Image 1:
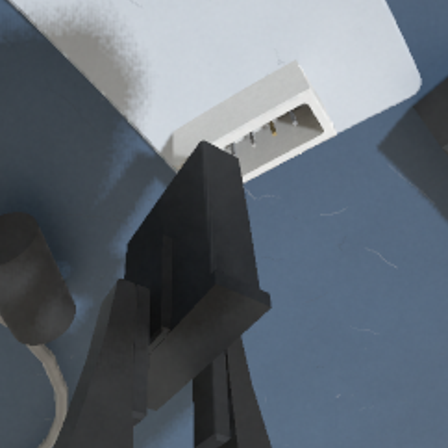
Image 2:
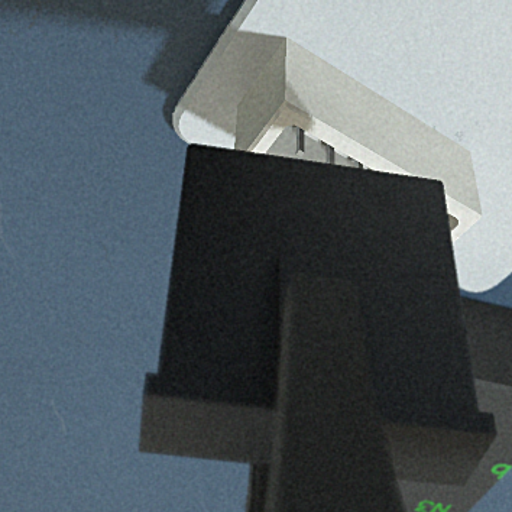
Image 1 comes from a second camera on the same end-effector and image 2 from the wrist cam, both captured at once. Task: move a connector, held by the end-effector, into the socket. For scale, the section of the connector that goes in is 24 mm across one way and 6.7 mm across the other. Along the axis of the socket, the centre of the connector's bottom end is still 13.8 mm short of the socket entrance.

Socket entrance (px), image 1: (255, 150)
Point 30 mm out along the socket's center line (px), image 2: (373, 403)
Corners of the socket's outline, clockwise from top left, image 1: (186, 169), (306, 101), (325, 132), (208, 194)
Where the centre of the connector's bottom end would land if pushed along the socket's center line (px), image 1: (178, 155)
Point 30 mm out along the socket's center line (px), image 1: (280, 272)

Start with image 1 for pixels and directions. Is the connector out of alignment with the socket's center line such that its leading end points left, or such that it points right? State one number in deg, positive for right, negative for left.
0.0

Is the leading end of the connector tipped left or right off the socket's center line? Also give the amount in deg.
0.0°
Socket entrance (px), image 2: (360, 195)
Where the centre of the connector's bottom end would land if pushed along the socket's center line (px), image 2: (310, 102)
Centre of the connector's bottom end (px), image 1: (179, 203)
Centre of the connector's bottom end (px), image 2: (311, 188)
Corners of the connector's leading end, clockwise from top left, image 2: (187, 139), (445, 178), (423, 232), (181, 197)
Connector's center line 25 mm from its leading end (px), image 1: (181, 330)

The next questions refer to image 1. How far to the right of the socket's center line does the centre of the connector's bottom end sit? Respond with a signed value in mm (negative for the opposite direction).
-14
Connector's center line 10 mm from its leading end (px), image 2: (312, 262)

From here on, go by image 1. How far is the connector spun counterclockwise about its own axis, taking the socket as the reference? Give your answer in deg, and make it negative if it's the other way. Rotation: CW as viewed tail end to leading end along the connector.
+23.6

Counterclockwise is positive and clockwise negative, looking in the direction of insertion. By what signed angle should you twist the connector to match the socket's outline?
-23.6°
